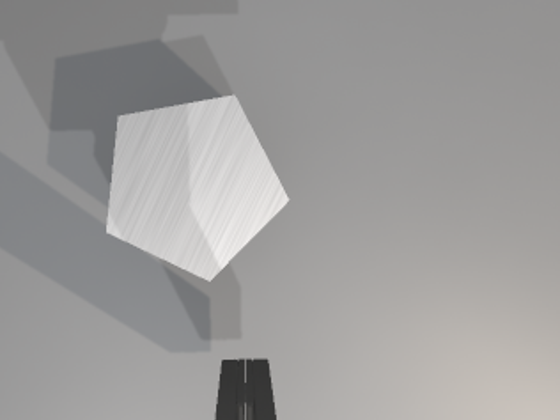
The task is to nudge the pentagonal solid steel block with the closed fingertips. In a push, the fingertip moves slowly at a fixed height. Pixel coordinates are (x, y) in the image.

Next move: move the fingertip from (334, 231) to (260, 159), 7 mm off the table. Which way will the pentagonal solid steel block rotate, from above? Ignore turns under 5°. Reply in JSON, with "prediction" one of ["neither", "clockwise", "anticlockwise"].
{"prediction": "anticlockwise"}
